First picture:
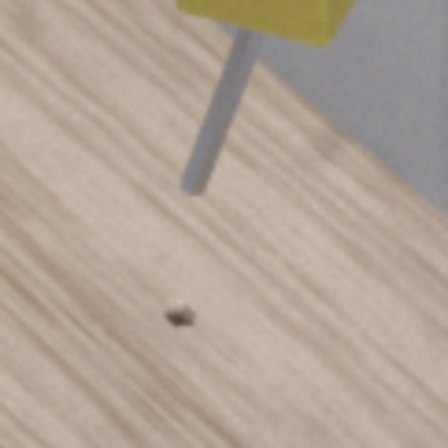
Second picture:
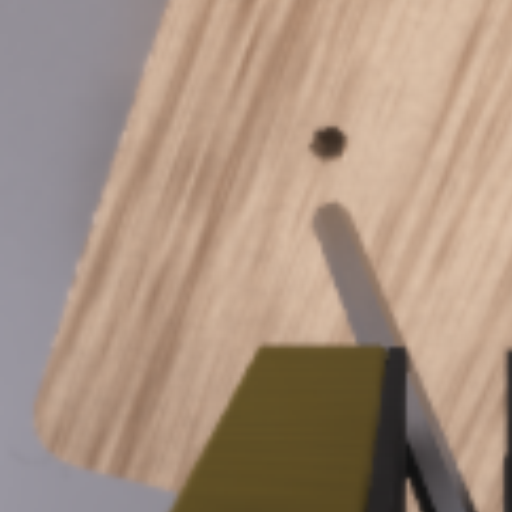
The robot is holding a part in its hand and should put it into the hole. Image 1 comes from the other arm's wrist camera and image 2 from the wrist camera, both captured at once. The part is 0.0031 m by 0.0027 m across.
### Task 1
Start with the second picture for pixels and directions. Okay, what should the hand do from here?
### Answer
Swing the part's rear end 12° left, pivoting on its tip. Roll it 4° clockwise, as seen from its rear end. Shift the part 2.5 mm away from the camera. Then push it straight in.

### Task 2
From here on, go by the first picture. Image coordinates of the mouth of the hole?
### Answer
[179, 313]

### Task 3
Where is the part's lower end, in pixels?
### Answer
[191, 188]

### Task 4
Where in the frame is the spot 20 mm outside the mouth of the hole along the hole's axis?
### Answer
[215, 188]

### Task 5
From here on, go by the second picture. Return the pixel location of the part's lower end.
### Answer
[329, 216]

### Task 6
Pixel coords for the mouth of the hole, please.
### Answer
[329, 143]

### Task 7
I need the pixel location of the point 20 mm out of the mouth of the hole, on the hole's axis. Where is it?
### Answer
[328, 253]

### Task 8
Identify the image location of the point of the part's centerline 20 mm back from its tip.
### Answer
[388, 362]

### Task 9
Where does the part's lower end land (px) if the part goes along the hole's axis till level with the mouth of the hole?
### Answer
[330, 119]

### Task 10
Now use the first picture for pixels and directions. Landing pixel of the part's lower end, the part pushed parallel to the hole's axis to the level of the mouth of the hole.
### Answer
[160, 303]

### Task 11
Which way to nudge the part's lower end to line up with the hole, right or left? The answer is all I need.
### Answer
Right

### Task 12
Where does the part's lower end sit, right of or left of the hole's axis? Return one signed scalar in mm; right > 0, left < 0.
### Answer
-2.4
